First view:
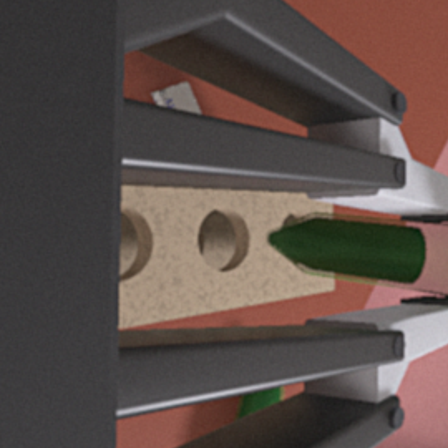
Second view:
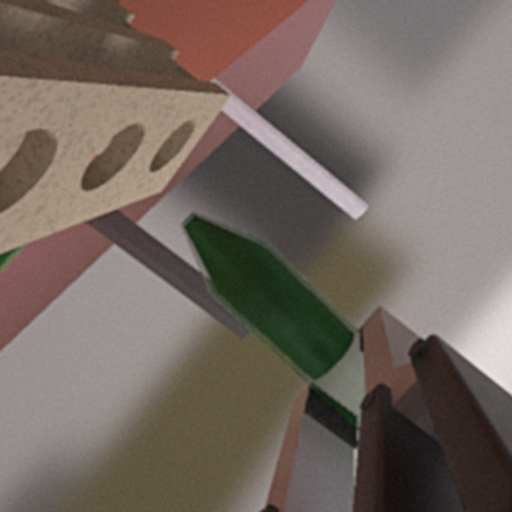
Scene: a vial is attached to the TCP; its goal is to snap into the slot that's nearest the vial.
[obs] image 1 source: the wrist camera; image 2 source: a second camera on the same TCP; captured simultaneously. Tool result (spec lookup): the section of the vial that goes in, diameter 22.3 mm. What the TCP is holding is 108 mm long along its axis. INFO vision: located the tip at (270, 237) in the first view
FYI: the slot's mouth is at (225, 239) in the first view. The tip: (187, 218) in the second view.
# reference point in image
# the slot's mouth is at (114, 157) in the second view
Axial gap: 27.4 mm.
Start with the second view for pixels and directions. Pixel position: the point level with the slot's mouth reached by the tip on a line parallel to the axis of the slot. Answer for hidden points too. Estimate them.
(107, 157)

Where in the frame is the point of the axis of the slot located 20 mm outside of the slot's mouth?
(171, 201)

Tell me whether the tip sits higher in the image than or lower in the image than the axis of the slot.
Lower

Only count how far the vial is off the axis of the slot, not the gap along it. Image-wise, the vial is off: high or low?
Low

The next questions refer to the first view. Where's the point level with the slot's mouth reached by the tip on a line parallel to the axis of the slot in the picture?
(216, 238)

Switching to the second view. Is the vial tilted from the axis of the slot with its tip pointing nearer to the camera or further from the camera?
Nearer

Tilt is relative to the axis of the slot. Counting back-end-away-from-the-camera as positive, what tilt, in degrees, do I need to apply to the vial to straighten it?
-2.5 degrees

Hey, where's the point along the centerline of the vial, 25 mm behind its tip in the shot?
(250, 278)

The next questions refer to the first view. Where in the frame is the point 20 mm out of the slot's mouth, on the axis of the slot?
(263, 239)

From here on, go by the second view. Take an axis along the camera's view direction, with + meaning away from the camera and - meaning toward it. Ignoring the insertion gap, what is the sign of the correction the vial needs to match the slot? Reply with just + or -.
+

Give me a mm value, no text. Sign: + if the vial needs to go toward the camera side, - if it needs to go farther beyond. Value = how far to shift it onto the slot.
-4

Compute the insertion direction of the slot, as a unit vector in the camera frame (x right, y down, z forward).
[-0.77, -0.63, -0.13]

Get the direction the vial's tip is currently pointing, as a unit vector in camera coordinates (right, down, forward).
[-0.70, -0.70, -0.16]
